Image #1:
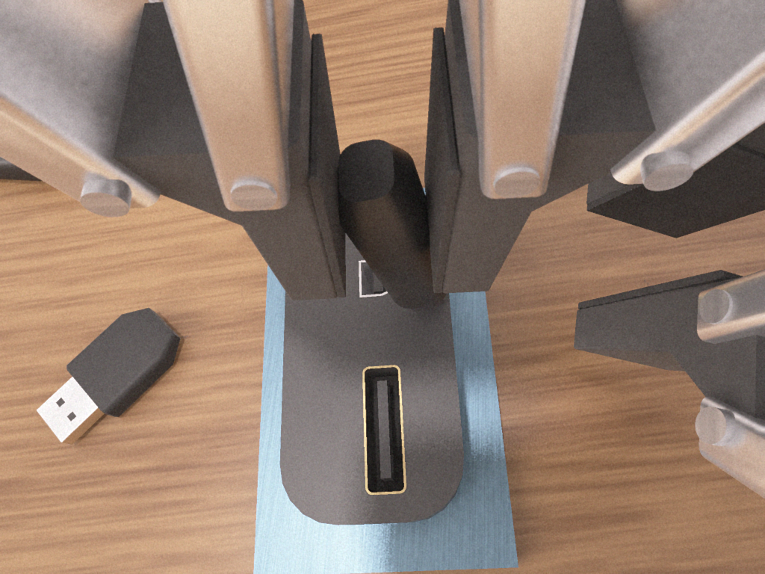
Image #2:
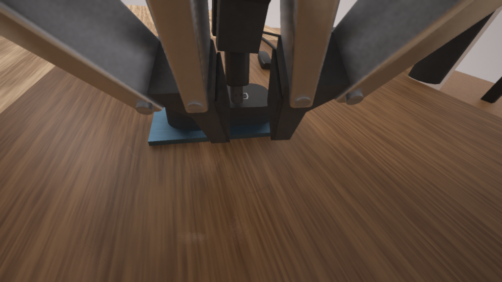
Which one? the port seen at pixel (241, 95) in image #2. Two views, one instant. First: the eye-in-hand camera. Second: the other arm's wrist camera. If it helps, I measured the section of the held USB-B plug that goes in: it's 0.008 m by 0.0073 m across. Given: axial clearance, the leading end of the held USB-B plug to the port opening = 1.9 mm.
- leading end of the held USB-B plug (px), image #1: (427, 293)
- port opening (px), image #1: (377, 277)
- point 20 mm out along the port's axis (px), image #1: (365, 237)
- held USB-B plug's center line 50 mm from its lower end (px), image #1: (371, 181)
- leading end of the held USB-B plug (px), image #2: (237, 101)
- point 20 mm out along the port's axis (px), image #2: (244, 68)
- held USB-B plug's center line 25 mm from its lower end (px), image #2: (237, 62)
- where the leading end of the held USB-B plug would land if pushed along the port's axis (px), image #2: (237, 103)
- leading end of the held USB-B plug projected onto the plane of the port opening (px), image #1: (428, 296)
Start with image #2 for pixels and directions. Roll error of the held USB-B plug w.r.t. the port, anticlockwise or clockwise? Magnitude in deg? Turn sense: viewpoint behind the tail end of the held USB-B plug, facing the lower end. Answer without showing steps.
0 deg
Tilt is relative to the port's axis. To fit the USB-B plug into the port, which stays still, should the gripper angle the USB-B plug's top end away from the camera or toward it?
Angle the top end 6 degrees toward the camera.
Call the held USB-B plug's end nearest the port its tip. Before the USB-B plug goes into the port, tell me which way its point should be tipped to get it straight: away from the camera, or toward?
Away
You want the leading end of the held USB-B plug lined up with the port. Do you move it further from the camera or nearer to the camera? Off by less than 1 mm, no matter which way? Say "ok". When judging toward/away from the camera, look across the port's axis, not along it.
further
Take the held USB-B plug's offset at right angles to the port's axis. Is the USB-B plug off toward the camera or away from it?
toward
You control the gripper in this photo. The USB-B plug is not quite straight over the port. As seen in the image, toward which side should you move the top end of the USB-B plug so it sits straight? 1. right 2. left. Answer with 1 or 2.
1
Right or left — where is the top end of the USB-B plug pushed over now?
It is pushed over to the left.
